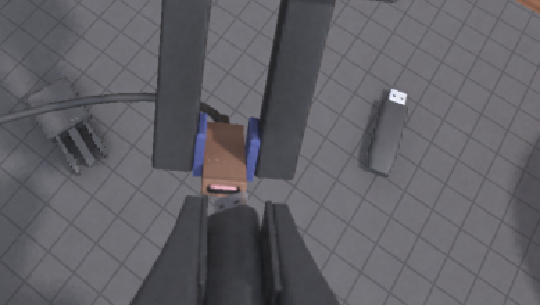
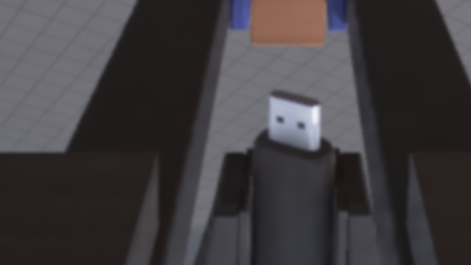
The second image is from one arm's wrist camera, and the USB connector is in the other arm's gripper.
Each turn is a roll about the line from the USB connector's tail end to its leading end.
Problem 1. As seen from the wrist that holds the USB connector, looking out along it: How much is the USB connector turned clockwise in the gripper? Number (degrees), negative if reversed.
-28.1
